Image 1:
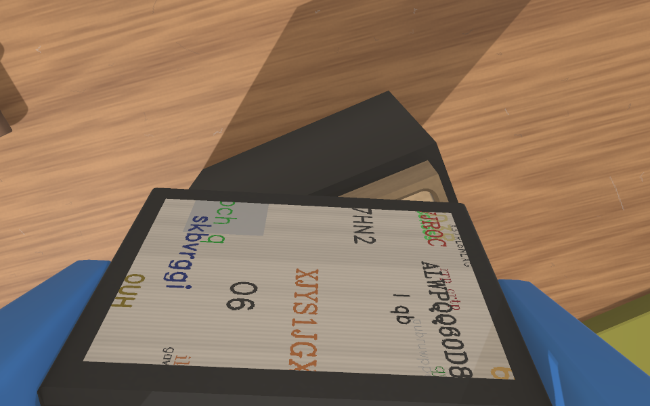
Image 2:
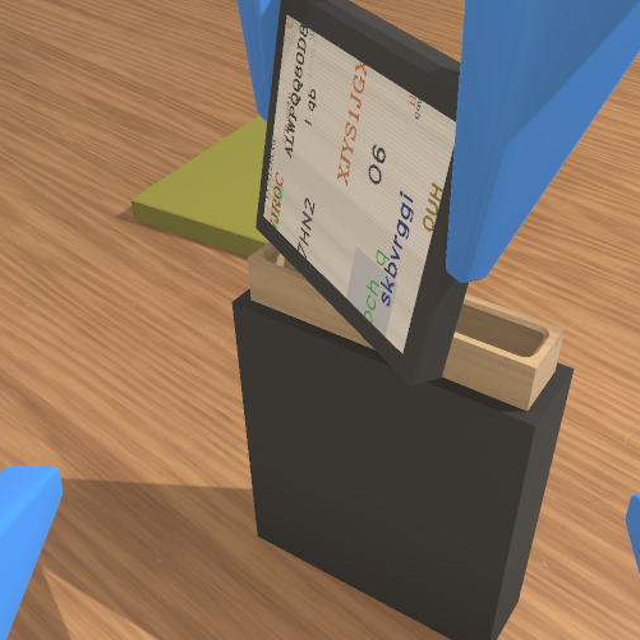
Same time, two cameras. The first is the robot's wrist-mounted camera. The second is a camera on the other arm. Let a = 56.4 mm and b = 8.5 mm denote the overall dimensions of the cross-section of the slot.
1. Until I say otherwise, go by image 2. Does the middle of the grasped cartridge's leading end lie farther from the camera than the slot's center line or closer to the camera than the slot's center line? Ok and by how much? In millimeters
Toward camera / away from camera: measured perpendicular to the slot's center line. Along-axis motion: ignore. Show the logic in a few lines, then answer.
Image 2: leading end at (338, 299), slot at (398, 292)
Image 1: leading end at (309, 209), slot at (296, 265)
Let g be the gap along the axis, d the offset away from image 2's camera, and s the offset to the right in image 2
s ≈ -10.9 mm
In image 2 it looks -1.9 mm out along the axis: 0.82 g + 0.58 d + 0.02 s = -1.9
In image 1 it looks 1.5 mm across the axis (right is positive): 0.85 d - 0.52 s = 1.5
Solving: g = 1.4 mm, d = -4.9 mm
=> 4.9 mm closer
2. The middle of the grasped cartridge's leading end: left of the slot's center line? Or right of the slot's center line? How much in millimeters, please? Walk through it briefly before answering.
Leading end at (338, 299), slot at (398, 292)
Gap along the axis ≈ 1.5 mm
Pushed straight in, it lands at (338, 306)
Its miss has a component of 59.4 px left
Scale that way ≈ 5.44 px/mm
Offset = 59.4 / 5.44 = 10.9 mm
=> 10.9 mm left
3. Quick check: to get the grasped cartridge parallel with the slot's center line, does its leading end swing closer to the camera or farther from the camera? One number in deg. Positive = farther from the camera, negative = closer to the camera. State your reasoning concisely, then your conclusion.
If it were straight, the grasped cartridge would be seen about 54° from end-on
It's seen about 60° from end-on
Its tail end leans 60 - 54 = 6° farther from the camera, so its leading end points closer to the camera
=> 6
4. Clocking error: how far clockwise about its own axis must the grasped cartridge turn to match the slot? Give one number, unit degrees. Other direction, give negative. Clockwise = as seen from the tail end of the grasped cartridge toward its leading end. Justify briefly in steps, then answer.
Across its leading end, its midline runs from (327, 301) to (349, 297)
Matched to the slot, that would run from (331, 304) to (345, 295)
So it's rolled about 26° clockwise
=> -26
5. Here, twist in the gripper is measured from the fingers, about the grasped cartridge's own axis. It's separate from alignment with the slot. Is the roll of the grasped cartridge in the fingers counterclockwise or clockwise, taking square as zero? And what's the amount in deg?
0°
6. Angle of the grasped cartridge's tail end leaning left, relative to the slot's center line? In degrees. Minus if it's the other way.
-9
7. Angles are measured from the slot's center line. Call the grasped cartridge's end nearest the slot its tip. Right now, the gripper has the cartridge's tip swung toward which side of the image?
Left
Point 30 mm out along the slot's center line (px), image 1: (289, 358)
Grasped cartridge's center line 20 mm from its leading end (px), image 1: (305, 276)
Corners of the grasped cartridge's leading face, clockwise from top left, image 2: (260, 233), (281, 231), (433, 380), (410, 386)
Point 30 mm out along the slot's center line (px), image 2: (406, 140)
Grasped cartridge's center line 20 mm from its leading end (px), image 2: (357, 197)
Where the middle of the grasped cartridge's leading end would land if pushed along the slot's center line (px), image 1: (309, 206)
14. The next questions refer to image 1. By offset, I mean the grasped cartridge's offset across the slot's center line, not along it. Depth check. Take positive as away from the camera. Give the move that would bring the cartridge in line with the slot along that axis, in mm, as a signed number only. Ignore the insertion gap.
+11.9
